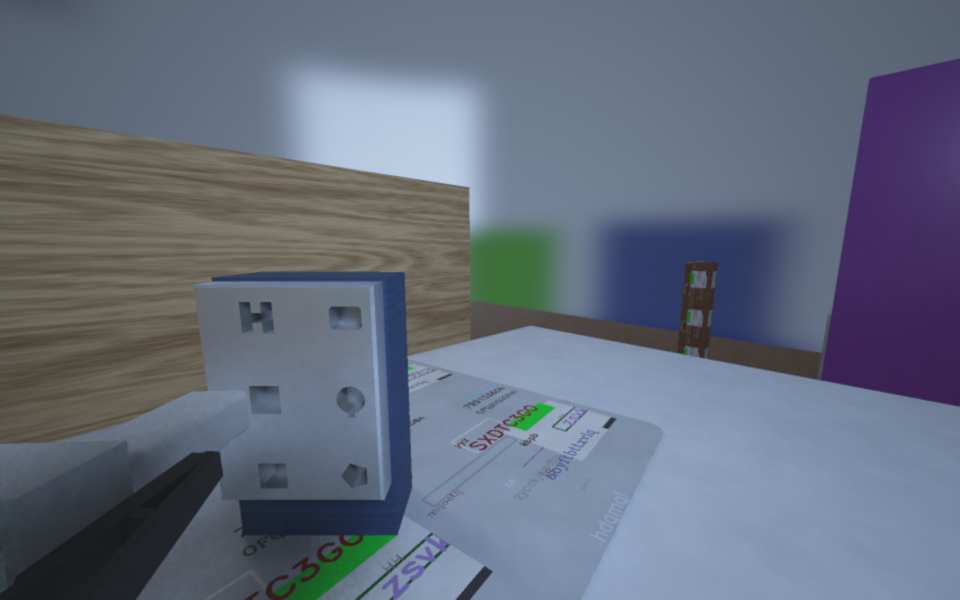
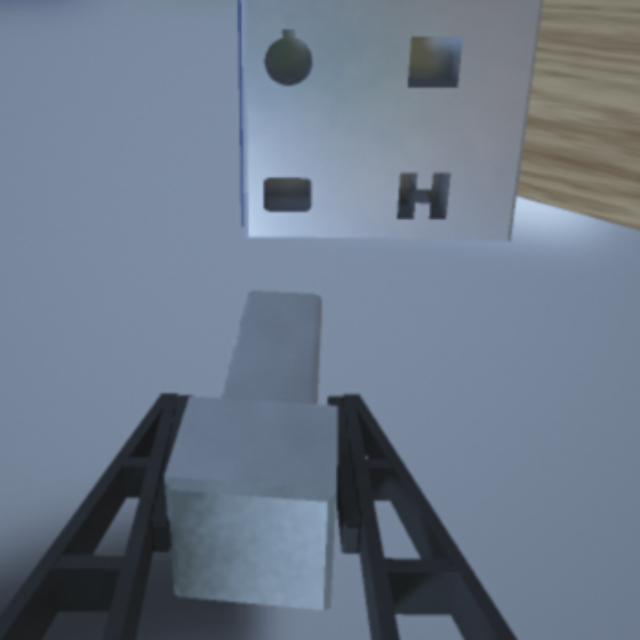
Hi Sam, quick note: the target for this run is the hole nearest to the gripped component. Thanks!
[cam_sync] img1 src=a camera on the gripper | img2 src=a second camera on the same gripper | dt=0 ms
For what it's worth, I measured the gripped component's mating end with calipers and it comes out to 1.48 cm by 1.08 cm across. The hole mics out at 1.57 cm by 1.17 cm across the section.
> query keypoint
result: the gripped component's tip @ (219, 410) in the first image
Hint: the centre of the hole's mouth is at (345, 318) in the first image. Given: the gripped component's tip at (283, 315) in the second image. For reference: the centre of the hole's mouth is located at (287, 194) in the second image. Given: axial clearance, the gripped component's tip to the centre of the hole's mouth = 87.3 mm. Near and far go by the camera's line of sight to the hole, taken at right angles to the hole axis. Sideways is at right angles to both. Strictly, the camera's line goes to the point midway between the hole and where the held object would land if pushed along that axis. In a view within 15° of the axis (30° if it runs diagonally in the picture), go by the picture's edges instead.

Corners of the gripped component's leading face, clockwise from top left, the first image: (187, 391), (247, 389), (250, 429), (191, 431)
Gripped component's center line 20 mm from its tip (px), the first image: (155, 449)
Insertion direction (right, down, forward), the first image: [0.00, -0.17, 0.99]
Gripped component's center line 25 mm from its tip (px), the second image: (271, 400)
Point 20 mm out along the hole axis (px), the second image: (286, 218)
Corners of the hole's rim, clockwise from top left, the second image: (262, 177), (312, 177), (311, 212), (263, 211)
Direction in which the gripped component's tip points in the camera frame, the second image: [0.10, -0.39, 0.91]
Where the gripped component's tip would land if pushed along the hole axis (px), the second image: (287, 174)
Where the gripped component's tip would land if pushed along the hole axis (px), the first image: (346, 332)
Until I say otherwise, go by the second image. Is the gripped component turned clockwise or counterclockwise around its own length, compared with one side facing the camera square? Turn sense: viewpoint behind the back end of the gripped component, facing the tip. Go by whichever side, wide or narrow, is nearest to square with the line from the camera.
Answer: Counterclockwise
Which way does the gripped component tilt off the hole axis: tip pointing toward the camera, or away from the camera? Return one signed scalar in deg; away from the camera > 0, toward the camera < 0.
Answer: -3
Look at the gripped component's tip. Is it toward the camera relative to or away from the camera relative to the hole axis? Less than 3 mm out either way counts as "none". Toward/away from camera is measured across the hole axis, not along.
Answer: Toward
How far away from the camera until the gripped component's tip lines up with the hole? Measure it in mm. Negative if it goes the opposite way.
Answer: 7.1
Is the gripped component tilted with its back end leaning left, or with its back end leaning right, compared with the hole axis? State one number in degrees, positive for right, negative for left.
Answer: -4
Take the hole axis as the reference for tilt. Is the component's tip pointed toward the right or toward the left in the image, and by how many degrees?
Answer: Toward the right, 4°
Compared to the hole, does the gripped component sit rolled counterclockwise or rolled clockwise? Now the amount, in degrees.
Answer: 0 deg
